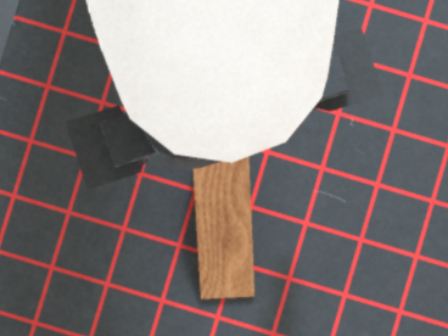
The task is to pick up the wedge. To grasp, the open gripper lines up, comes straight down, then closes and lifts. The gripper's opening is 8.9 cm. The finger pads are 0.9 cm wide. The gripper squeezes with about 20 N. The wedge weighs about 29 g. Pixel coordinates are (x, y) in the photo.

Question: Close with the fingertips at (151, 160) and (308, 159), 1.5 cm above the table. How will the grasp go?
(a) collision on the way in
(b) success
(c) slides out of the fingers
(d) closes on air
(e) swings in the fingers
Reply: b
